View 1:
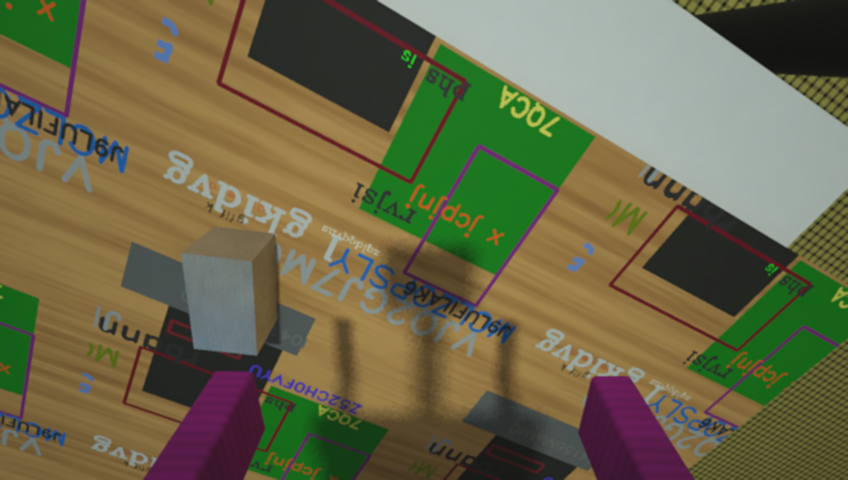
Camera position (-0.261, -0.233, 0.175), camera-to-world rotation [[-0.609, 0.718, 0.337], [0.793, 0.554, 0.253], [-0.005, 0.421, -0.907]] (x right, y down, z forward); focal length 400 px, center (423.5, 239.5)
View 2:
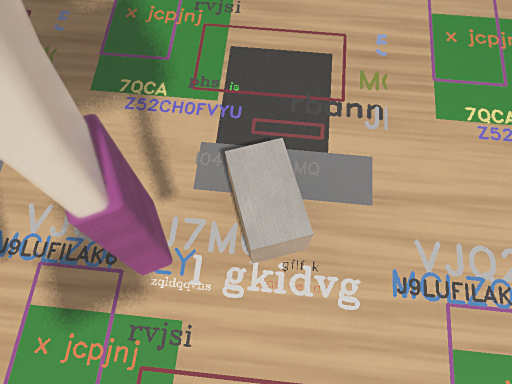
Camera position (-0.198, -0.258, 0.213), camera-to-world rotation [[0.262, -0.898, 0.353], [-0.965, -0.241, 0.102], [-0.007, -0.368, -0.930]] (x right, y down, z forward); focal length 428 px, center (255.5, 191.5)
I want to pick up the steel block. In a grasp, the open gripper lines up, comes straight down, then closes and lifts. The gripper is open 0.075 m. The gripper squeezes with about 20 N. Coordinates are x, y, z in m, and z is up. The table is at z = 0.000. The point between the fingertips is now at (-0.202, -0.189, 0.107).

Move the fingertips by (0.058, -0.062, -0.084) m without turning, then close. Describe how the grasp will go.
It's held firmly, and lifts cleanly.

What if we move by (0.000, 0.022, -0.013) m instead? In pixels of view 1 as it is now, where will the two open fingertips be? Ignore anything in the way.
(350, 402) and (623, 405)

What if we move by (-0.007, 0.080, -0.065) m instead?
(496, 355) and (672, 357)
